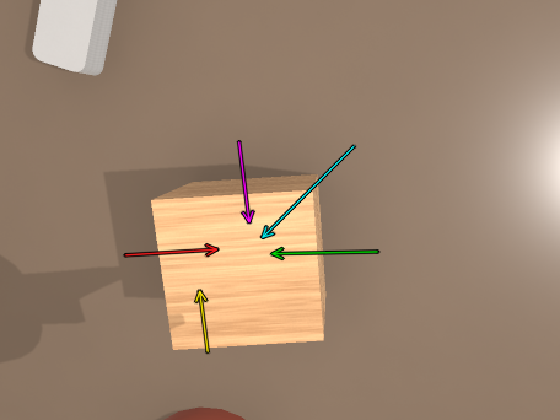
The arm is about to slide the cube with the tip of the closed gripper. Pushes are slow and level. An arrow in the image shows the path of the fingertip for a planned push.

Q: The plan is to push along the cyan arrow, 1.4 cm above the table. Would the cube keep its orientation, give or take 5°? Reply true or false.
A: false
